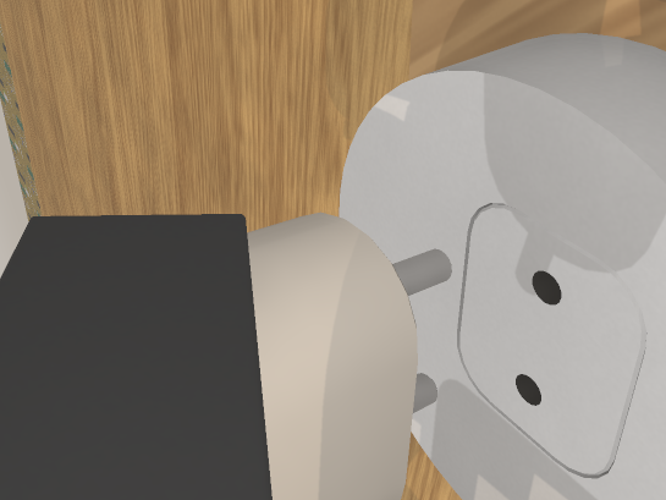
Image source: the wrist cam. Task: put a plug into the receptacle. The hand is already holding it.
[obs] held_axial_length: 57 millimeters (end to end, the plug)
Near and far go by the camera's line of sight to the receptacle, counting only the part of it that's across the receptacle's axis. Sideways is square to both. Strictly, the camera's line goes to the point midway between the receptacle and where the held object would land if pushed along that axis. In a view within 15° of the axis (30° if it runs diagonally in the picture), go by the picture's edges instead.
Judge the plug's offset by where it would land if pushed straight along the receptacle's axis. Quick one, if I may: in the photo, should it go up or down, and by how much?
Down, 7.6 mm
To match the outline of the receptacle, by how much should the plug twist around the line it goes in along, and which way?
Clockwise, 6.7°.
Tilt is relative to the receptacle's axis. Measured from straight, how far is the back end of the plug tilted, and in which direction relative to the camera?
10.7°, toward the camera
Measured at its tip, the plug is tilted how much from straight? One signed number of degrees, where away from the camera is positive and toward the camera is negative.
+10.7°
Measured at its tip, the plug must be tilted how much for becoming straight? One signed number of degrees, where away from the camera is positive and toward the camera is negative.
-10.7°
